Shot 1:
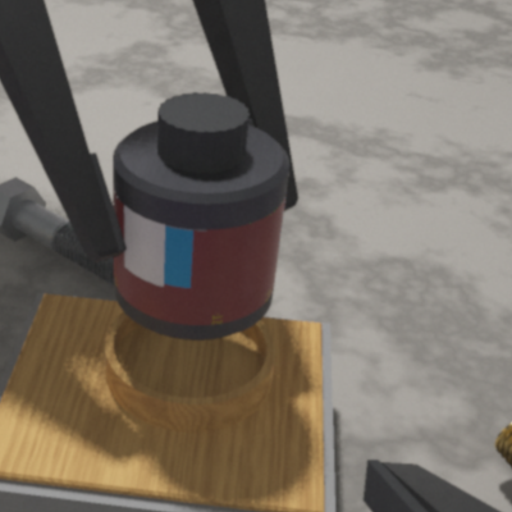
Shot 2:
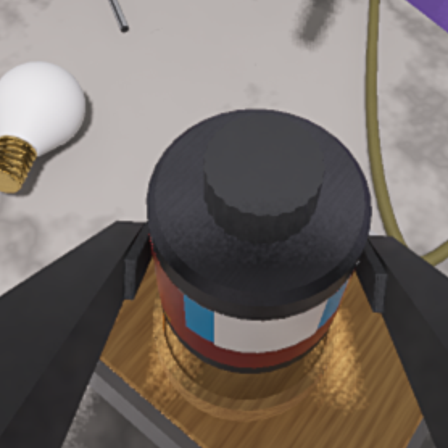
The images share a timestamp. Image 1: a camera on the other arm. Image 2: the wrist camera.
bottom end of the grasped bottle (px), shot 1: (193, 293)
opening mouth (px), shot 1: (190, 344)
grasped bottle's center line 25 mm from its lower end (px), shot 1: (197, 226)
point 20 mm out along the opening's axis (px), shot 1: (193, 295)
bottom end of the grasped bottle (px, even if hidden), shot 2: (250, 284)
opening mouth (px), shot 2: (246, 312)
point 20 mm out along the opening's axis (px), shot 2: (250, 285)
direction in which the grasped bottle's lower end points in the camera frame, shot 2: [-0.08, 0.60, 0.80]
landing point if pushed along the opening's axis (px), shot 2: (246, 312)
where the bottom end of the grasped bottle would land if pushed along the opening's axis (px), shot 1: (190, 343)
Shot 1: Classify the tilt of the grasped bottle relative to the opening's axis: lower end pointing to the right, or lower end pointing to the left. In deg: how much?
0 degrees
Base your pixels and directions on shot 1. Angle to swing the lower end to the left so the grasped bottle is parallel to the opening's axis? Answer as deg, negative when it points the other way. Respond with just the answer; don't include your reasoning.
0
